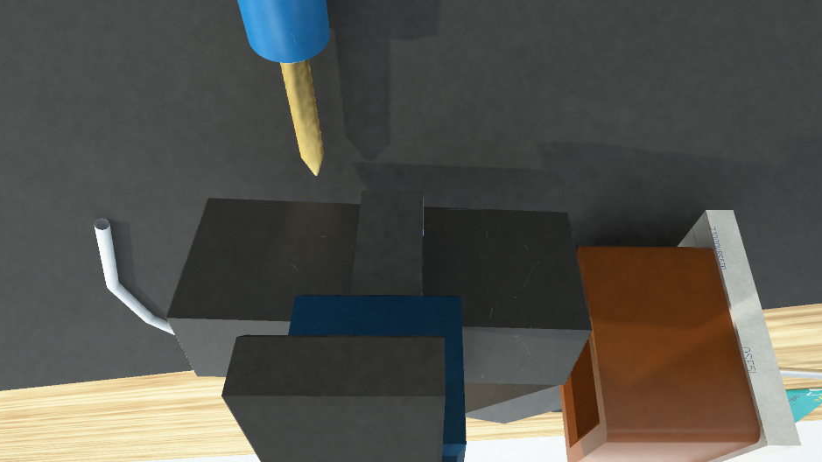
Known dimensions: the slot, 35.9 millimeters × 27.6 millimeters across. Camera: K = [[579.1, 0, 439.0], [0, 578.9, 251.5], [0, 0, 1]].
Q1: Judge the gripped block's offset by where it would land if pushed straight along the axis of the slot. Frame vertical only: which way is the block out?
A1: Toward the top
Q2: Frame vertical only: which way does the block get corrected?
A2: Toward the bottom
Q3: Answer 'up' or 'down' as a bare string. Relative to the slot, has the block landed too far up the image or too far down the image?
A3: up
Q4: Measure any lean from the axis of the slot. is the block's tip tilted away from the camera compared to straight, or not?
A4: yes
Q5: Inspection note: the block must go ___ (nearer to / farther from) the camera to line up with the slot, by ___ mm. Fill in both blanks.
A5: Farther from, 36 mm
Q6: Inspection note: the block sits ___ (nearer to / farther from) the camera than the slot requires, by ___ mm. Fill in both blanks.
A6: Nearer to, 36 mm
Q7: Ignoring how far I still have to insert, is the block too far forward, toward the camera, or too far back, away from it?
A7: It's too far forward.
